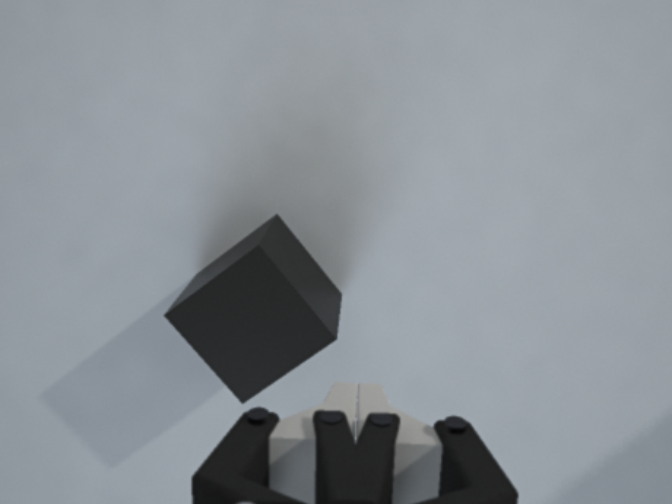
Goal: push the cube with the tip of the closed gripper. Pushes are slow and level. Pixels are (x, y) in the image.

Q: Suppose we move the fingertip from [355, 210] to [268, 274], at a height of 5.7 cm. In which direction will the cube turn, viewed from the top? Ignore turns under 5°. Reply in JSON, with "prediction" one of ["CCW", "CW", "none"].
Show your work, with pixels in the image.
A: In the image, it goes mostly left.
The center of mass is at [260, 303]. Projected to the push's height, it's at [252, 321].
The push's line passes above the center of mass.
Pushing left, above the center of mass, turns it counterclockwise.
Answer: {"prediction": "CCW"}
